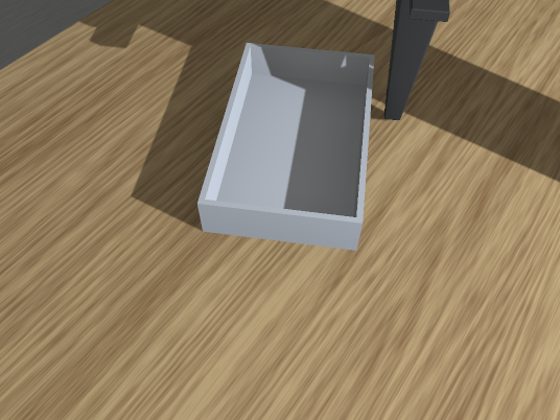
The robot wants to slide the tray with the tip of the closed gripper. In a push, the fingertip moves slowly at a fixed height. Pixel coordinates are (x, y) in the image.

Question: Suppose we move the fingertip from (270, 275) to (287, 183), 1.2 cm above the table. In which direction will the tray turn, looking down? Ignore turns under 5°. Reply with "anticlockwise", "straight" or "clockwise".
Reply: straight

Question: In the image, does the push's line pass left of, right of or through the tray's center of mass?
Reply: Through it

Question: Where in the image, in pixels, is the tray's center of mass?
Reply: (295, 141)
